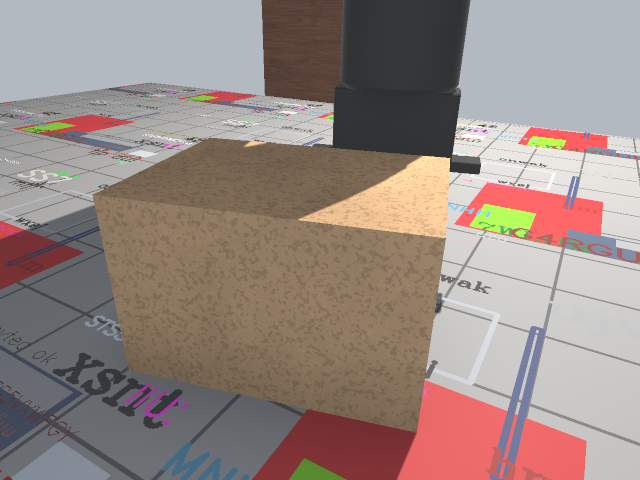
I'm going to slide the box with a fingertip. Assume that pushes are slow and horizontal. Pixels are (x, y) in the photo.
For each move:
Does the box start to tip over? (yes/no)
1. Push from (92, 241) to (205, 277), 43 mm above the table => no
